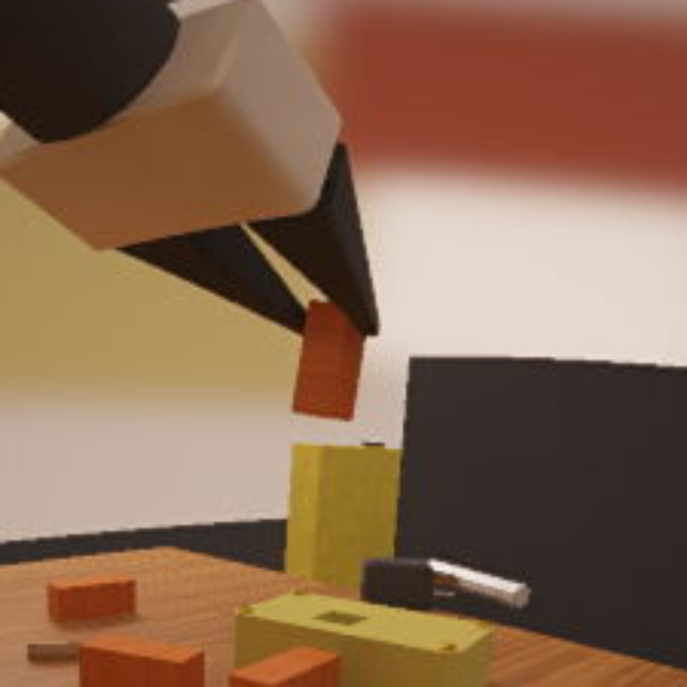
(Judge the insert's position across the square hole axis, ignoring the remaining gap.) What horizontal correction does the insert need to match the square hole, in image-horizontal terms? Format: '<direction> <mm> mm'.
right 13.8 mm
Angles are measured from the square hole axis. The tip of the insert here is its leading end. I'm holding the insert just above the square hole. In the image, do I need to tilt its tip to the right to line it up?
Yes
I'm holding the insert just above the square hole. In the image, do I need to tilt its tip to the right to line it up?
Yes
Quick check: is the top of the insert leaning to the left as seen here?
No.
